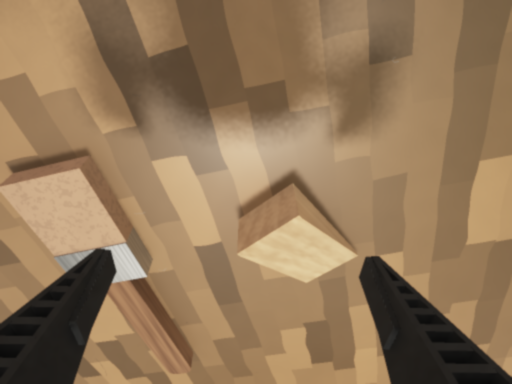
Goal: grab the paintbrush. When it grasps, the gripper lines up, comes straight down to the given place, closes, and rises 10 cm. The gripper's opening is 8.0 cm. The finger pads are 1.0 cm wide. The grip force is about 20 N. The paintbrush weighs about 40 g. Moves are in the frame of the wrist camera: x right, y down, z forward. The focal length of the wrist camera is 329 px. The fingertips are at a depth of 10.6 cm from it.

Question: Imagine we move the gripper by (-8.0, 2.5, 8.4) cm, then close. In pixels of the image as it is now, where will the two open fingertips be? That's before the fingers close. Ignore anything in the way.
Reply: (38, 273) and (178, 277)

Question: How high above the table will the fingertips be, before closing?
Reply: 0.6 cm

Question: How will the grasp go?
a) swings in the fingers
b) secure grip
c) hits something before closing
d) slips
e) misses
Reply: b
